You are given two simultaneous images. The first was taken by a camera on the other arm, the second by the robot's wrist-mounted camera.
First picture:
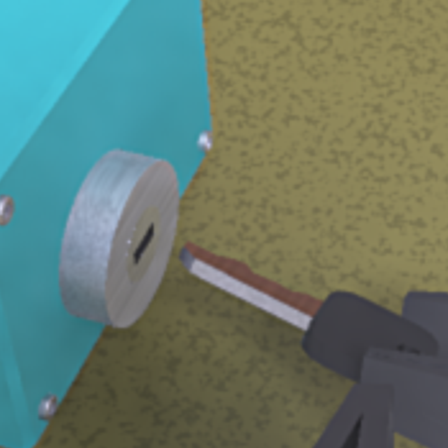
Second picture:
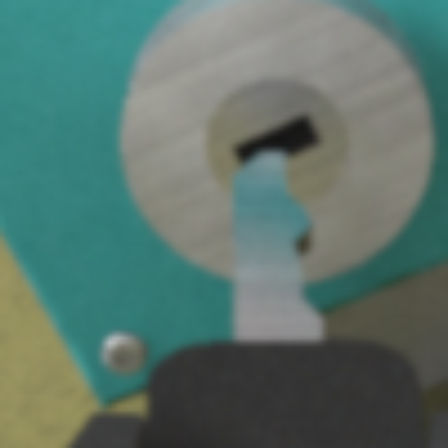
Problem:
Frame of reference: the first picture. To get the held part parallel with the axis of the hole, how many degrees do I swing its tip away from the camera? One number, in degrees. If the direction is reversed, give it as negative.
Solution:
8
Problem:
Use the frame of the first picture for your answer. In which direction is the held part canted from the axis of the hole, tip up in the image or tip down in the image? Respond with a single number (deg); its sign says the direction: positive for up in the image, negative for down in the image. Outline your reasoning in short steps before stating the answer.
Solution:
Tip at (183, 249)
30 mm back along its center line: (352, 334)
If it were straight, that would be at (363, 294)
The difference has a component of 42.3 px down in the image
At about 6.47 px/mm, that's 42.3 / 6.47 = 6.5 mm
Its tail end leans asin(6.5 / 30) = 13° that way, so its tip points up in the image
=> 13
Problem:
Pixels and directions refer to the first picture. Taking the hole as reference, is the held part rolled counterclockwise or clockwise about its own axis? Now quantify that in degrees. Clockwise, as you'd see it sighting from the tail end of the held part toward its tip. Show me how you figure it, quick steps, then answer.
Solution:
Across its tip, its midline runs from (180, 255) to (185, 242)
Matched to the hole, that would run from (182, 253) to (184, 244)
So it's rolled about 26° clockwise
=> clockwise, 26°
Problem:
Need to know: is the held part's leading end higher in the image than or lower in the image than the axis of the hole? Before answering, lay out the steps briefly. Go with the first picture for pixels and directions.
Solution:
Tip at (183, 249), hole at (143, 243)
Gap along the axis ≈ 6.8 mm
Pushed straight in, it lands at (143, 239)
Its miss has a component of 4.3 px up in the image
Scale that way ≈ 6.33 px/mm
Offset = 4.3 / 6.33 = 0.7 mm
=> higher
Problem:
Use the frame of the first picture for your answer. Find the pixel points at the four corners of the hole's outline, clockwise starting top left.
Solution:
(152, 221), (154, 234), (135, 267), (133, 253)
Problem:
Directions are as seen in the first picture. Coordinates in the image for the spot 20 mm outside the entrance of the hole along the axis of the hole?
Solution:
(261, 273)
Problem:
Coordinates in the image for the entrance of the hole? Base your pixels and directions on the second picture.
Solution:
(277, 144)
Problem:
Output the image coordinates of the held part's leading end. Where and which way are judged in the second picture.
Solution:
(272, 164)
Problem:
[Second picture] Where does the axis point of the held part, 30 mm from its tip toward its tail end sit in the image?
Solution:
(283, 420)
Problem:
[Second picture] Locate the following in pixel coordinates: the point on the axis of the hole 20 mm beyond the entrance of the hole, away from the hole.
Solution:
(275, 240)
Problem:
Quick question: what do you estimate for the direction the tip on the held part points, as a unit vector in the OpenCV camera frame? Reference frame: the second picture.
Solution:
[-0.03, -0.58, 0.82]
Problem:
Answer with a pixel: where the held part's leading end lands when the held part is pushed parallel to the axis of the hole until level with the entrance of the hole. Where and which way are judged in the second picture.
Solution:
(272, 134)
